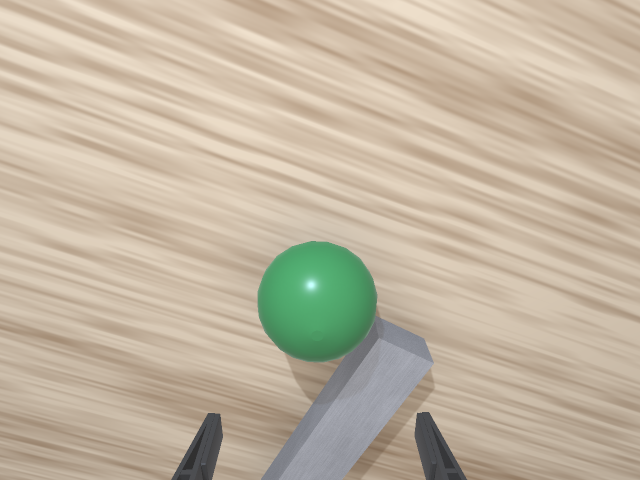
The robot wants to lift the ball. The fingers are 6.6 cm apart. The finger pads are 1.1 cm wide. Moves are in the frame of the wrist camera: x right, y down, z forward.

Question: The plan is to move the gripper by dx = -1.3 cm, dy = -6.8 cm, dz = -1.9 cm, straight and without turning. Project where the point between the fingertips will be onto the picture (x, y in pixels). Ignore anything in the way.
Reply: (274, 221)

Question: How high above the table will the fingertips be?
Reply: 8.1 cm

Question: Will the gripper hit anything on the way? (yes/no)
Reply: no

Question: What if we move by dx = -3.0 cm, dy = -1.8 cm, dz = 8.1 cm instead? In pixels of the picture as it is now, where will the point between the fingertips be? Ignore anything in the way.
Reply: (263, 322)

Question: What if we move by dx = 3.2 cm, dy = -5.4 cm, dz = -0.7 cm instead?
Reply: (416, 268)

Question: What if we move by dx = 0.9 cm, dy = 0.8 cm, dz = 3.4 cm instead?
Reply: (340, 408)

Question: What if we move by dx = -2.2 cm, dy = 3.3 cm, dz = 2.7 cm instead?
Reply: (265, 476)

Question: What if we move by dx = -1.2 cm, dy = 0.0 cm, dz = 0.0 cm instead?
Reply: (284, 424)

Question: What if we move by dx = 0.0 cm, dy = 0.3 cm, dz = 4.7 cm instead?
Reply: (319, 384)

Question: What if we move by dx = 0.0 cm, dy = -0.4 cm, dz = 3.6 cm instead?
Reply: (319, 376)

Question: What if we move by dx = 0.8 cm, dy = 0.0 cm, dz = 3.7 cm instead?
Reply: (336, 386)
